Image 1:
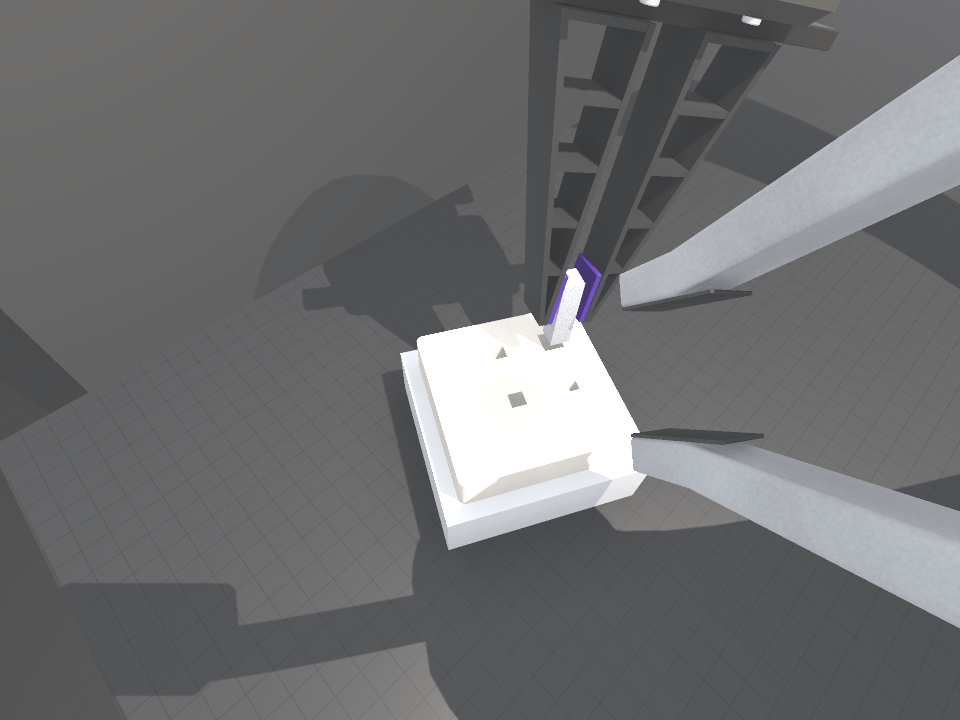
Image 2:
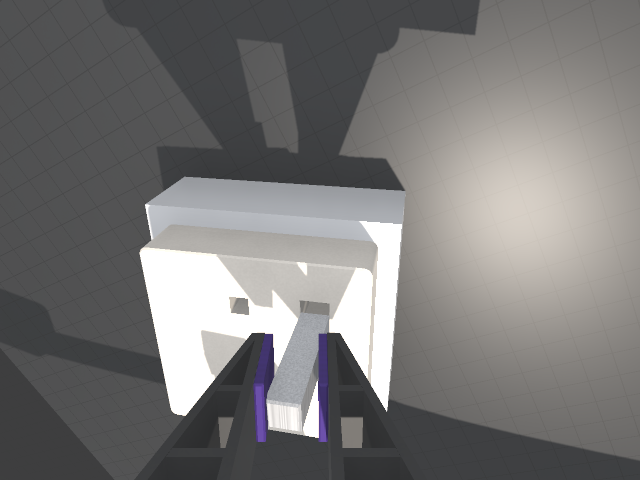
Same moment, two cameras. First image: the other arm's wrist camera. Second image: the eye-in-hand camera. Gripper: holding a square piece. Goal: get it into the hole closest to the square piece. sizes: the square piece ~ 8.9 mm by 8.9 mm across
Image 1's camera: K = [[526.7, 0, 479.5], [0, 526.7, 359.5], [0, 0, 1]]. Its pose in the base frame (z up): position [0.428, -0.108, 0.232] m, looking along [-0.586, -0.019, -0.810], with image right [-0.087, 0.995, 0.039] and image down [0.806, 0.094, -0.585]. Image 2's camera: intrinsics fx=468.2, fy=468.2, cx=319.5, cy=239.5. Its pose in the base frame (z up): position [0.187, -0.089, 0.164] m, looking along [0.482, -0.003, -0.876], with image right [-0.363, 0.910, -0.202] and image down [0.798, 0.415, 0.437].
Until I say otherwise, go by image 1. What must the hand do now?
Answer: Move the square piece 1.5 mm to the left. Then slide it straight in.
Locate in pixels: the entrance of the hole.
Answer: x=551, y=340
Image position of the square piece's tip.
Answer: x=555, y=336
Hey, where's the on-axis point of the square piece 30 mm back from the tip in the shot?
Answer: x=567, y=290
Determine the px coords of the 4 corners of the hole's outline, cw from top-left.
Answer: x=537, y=335, x=556, y=330, x=564, y=346, x=545, y=350
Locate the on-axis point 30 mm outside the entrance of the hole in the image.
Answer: x=561, y=295
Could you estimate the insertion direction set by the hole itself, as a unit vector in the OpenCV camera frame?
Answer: [-0.04, 0.58, 0.81]
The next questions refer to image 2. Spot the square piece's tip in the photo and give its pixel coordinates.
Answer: x=315, y=324
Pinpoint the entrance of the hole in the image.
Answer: x=314, y=314
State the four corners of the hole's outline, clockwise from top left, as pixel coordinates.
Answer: x=299, y=300, x=329, y=304, x=329, y=328, x=300, y=325
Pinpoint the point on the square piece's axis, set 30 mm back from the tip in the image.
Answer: x=291, y=394
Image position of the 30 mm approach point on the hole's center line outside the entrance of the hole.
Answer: x=290, y=380
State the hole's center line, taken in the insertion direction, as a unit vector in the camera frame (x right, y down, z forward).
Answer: [0.20, -0.44, 0.88]
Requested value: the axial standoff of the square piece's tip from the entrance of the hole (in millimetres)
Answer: 3.8 mm
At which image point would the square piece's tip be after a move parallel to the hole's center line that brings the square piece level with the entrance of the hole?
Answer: x=318, y=317
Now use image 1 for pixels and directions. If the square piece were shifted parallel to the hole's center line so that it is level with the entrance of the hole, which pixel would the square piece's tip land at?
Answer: x=554, y=341
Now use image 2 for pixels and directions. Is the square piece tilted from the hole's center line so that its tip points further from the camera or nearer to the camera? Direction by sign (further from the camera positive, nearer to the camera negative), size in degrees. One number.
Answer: 0
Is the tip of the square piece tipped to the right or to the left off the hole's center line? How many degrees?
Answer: 0°
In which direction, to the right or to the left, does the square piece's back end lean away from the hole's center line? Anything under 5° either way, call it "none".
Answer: none
